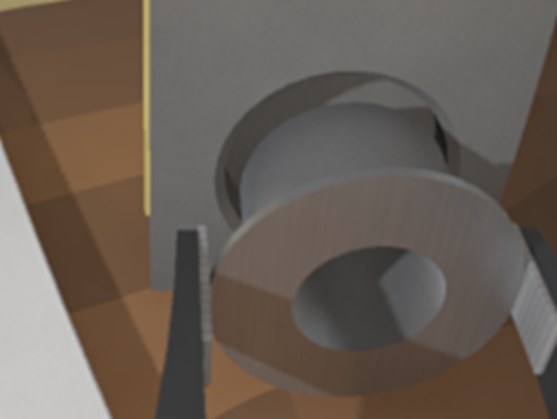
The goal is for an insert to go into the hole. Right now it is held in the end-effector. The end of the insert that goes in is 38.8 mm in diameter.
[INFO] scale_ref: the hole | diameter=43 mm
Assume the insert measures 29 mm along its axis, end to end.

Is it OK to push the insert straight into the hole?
Yes. It's lined up and straight, so slide it straight in.

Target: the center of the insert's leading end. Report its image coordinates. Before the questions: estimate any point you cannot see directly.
(343,188)

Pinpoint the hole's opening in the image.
(339,179)

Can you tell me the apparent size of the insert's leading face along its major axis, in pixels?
206 px

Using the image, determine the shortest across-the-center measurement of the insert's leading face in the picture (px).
156 px

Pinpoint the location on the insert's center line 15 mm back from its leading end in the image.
(356,244)

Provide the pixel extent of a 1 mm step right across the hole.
5.3

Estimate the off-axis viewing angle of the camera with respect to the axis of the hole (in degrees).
39.5 degrees

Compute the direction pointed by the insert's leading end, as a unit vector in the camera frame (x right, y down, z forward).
[-0.04, -0.67, 0.74]

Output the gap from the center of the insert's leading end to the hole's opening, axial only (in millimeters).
1.5 mm

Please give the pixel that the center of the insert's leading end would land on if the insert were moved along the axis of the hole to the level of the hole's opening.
(342,183)
